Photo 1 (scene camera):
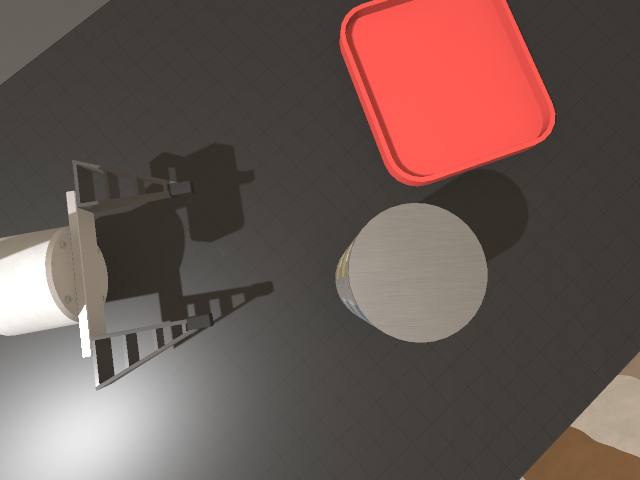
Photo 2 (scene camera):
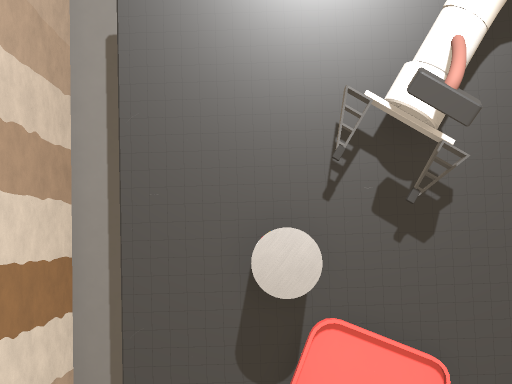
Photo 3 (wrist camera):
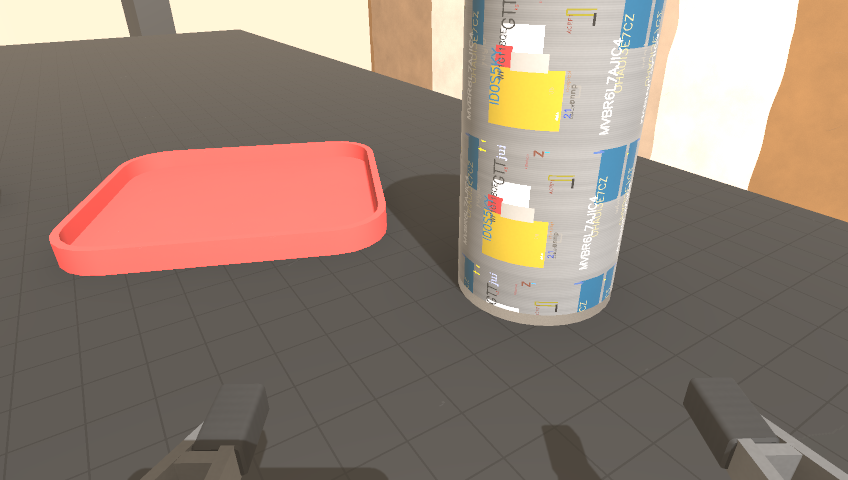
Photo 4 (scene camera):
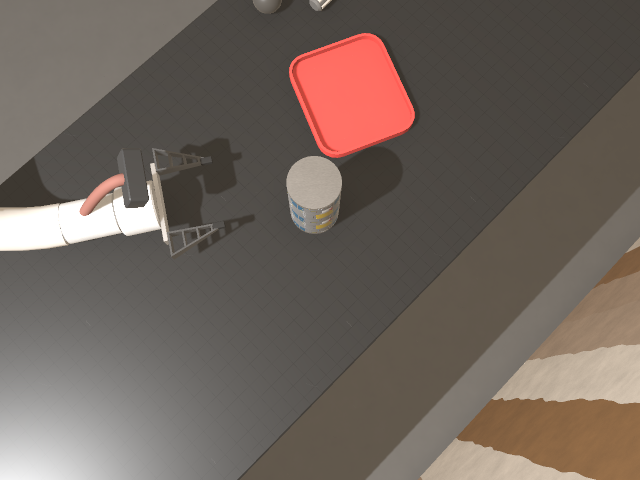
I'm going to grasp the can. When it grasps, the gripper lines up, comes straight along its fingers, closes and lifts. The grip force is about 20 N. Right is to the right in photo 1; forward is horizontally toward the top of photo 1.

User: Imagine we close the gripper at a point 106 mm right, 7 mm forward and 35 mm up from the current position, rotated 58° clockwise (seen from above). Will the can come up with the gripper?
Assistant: No
